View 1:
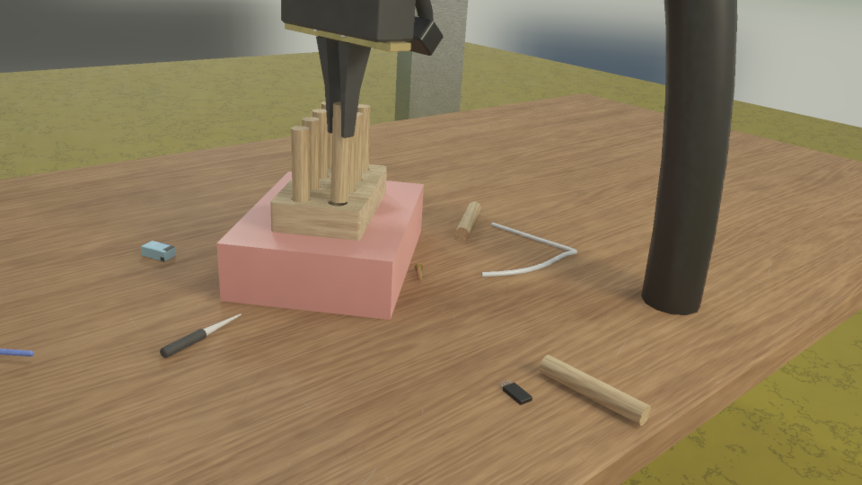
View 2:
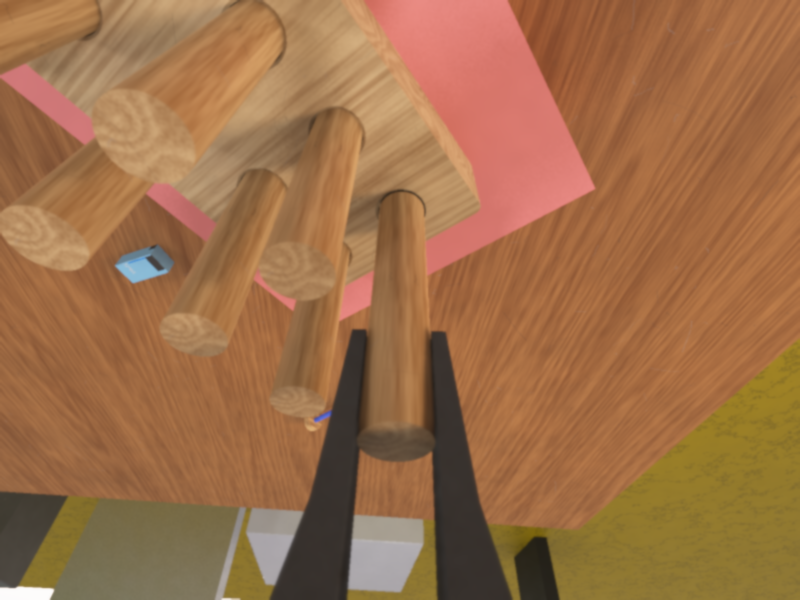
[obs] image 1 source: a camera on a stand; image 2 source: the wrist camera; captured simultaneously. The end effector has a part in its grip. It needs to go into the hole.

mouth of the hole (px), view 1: [337, 202]
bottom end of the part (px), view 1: [339, 200]
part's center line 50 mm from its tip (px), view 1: [340, 145]
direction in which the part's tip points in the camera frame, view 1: [-0.08, 0.92, 0.38]
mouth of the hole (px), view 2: [400, 211]
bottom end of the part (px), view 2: [401, 211]
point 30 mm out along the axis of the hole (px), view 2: [399, 267]
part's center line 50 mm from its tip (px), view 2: [399, 314]
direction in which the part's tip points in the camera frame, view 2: [0.03, -0.66, 0.75]
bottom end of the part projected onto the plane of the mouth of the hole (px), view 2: [401, 208]
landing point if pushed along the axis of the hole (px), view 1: [339, 202]

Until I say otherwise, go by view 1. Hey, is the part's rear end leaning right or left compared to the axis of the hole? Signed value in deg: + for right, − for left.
1

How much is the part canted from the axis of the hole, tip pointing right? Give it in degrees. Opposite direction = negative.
-1

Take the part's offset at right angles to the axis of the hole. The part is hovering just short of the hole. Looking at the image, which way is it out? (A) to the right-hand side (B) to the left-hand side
A

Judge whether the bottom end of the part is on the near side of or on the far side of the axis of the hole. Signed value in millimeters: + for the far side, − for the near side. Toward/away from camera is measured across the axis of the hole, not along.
0.4

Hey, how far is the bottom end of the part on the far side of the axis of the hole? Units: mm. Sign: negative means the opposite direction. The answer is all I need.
0.4

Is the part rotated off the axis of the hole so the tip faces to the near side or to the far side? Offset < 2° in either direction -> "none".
none

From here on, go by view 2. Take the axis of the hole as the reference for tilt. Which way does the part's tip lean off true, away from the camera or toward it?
Away

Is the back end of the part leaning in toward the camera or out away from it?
toward

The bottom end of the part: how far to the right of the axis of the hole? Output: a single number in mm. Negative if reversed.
0.4
